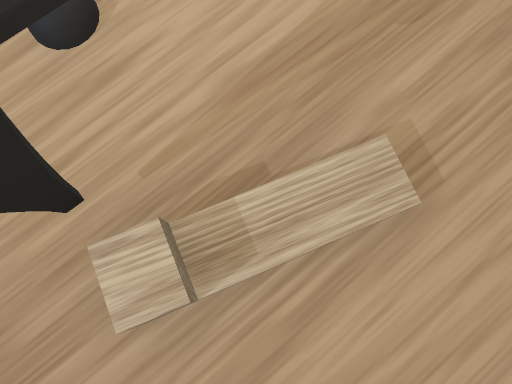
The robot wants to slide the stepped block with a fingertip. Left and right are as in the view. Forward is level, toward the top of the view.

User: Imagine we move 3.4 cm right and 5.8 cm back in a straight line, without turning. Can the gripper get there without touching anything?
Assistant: No.
